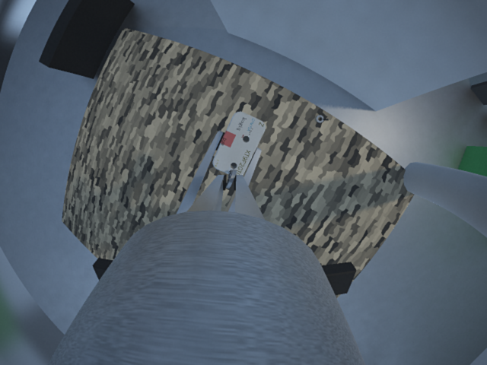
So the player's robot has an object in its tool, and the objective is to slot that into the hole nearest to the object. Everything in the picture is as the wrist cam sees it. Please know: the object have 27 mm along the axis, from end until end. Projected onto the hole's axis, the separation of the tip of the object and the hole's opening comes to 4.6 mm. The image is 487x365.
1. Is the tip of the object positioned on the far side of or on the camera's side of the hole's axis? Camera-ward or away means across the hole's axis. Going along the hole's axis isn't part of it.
far side
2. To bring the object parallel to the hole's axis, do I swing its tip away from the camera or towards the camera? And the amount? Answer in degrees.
0 degrees
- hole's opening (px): (233, 165)
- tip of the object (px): (231, 172)
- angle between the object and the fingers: 0 degrees
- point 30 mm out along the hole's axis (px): (232, 175)
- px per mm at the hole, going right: 1.1
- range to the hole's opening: 19.9 cm
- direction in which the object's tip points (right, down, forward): [-0.02, -0.33, 0.94]
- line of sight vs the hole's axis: 14 degrees
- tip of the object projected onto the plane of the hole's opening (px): (231, 171)
